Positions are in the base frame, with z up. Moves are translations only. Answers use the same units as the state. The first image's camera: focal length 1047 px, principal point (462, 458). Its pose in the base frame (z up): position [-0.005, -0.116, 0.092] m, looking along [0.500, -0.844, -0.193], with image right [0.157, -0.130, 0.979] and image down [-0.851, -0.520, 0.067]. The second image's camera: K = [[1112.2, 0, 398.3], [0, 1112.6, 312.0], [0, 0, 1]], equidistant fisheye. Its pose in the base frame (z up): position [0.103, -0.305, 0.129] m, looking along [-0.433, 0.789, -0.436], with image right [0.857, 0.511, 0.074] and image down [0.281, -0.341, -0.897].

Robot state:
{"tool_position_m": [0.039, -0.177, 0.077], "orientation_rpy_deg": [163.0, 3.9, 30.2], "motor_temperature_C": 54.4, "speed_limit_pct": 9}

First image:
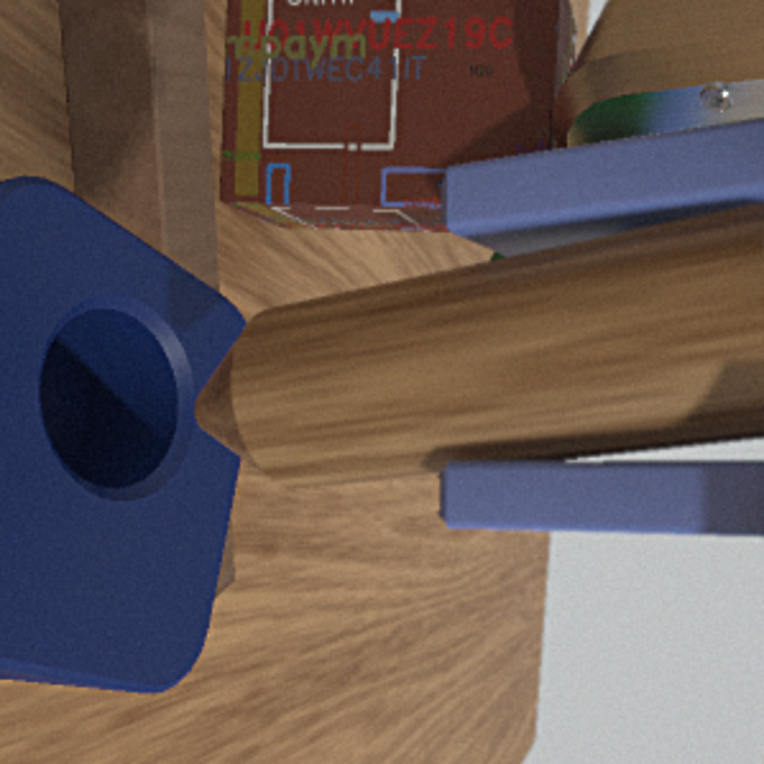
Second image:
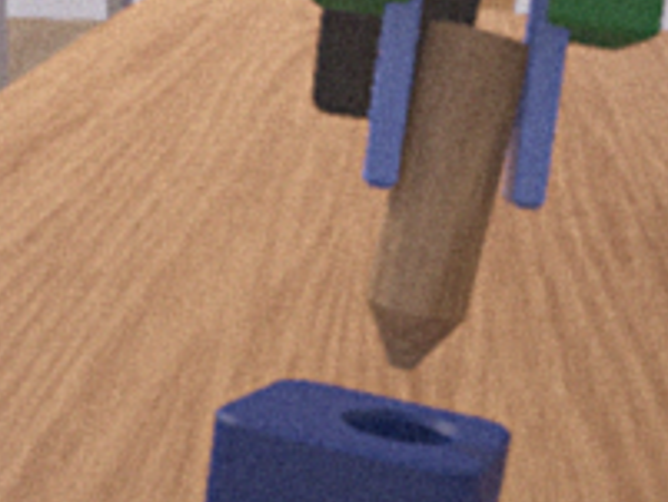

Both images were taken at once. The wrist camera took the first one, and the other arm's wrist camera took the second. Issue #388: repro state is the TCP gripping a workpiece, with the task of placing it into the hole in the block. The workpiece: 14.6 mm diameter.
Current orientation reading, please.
[163.0, 3.9, 30.2]

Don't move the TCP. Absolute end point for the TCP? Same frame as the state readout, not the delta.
[0.039, -0.177, 0.077]
